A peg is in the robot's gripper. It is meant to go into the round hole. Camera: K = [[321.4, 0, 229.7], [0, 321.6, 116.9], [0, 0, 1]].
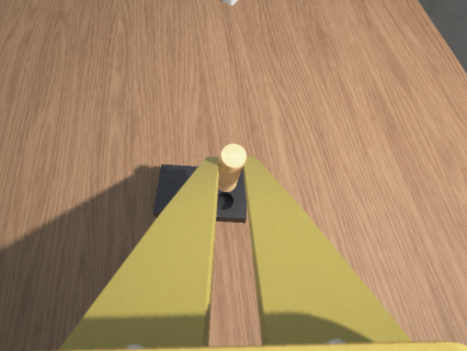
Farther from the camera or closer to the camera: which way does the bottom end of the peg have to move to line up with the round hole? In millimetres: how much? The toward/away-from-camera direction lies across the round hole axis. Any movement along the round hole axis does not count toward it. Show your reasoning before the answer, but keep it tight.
Tip at (226, 181), round hole at (224, 200)
Gap along the axis ≈ 36.4 mm
Pushed straight in, it lands at (224, 200)
Its miss has a component of 0.2 px farther from the camera
Scale that way ≈ 1.39 px/mm
Offset = 0.2 / 1.39 = 0.1 mm
So: closer, 0.1 mm
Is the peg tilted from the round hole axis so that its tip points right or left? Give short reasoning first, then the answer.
Tip at (226, 181)
30 mm back along its center line: (231, 164)
If it were straight, that would be at (227, 161)
The difference has a component of 3.6 px right
At about 1.88 px/mm, that's 3.6 / 1.88 = 1.9 mm
Its top leans asin(1.9 / 30) = 4° that way, so its tip points left
So: left
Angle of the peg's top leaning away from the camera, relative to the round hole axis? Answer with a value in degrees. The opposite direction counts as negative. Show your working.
Tip at (226, 181)
30 mm back along its center line: (231, 164)
If it were straight, that would be at (227, 161)
The difference has a component of 2.4 px closer to the camera
At about 1.73 px/mm, that's 2.4 / 1.73 = 1.4 mm
Its top leans asin(1.4 / 30) = 3° that way, so its tip points farther from the camera
So: -3
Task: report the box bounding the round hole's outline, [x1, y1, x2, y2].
[215, 191, 233, 209]
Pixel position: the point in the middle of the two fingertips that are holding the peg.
(230, 161)
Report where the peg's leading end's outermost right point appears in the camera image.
(236, 183)
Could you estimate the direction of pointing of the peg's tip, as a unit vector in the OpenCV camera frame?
[-0.10, 0.49, 0.87]
